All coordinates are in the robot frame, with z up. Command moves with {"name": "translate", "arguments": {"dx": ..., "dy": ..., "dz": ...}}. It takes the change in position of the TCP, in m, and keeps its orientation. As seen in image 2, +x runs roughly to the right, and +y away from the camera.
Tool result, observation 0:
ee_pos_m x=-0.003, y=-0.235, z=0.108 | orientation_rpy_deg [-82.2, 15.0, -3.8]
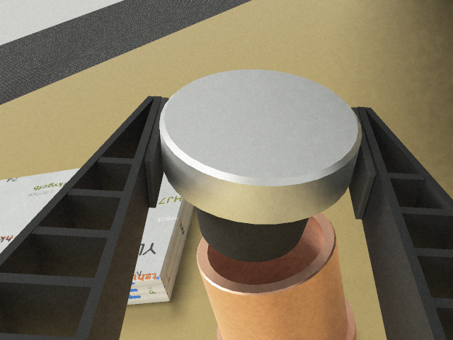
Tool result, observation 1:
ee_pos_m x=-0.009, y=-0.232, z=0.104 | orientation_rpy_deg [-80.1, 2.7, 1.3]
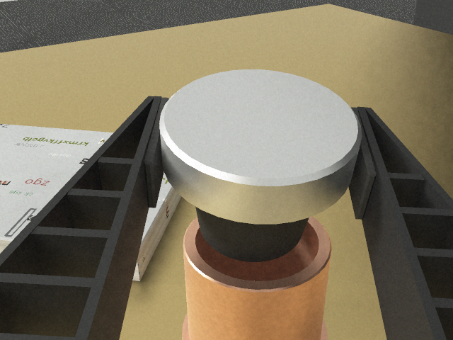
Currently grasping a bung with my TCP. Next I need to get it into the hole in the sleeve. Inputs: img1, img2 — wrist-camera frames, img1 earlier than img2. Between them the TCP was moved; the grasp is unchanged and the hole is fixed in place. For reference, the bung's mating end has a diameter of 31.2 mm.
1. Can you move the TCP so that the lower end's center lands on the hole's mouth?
{"name": "translate", "arguments": {"dx": 0.002, "dy": -0.004, "dz": -0.003}}
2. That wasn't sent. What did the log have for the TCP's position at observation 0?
x=-0.003, y=-0.235, z=0.108
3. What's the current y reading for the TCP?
-0.232
